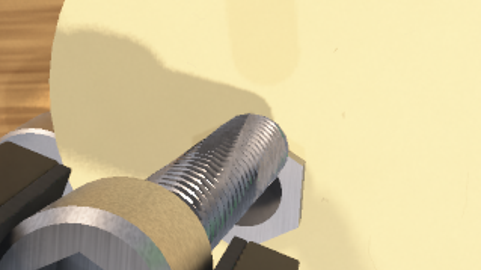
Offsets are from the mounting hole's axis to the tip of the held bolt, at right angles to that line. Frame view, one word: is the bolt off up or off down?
up

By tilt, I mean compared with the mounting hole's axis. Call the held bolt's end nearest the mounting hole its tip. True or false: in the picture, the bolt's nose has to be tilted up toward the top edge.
True

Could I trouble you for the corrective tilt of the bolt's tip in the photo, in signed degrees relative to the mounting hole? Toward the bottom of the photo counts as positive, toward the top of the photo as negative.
-4°

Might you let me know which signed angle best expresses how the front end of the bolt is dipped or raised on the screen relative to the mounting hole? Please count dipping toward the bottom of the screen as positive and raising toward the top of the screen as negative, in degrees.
+4°

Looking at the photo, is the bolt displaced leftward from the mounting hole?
No

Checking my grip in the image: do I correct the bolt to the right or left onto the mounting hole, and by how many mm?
Left, 6.0 mm

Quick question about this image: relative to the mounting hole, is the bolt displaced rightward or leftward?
It's displaced rightward.

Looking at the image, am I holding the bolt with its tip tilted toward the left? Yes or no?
No
